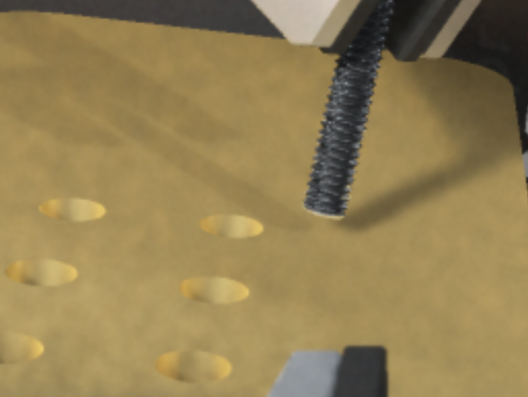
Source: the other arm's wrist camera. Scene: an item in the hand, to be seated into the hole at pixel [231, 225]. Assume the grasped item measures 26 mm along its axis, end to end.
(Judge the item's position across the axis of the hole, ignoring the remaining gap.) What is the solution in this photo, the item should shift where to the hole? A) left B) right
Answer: A
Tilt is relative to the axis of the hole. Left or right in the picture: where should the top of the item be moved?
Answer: Left
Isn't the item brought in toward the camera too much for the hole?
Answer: Yes
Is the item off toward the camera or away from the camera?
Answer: toward the camera
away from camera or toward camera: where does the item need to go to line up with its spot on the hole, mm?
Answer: away from camera, 1 mm
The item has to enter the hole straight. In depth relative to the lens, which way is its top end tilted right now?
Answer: Away from the lens
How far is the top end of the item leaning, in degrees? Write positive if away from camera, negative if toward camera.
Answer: +7°
